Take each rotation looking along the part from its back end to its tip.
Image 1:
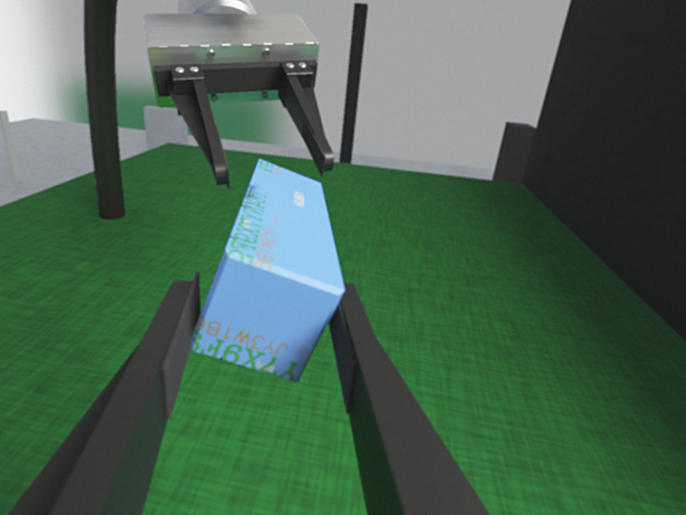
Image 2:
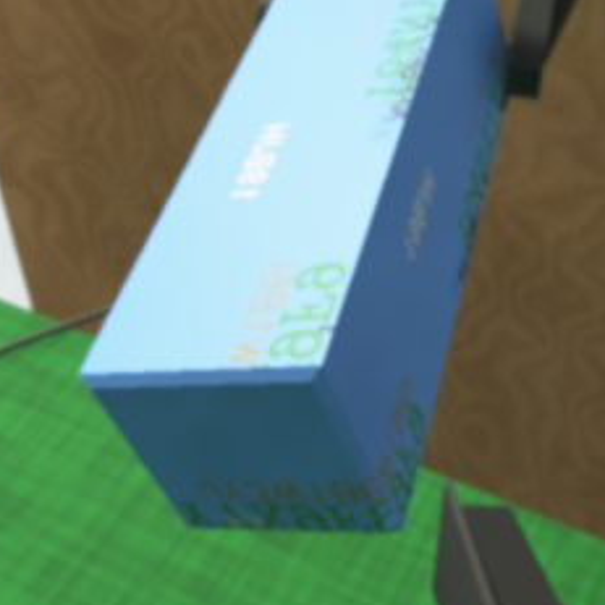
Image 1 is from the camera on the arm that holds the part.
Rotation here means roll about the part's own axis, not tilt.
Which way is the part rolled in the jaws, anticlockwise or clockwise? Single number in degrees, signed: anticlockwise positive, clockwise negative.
-19
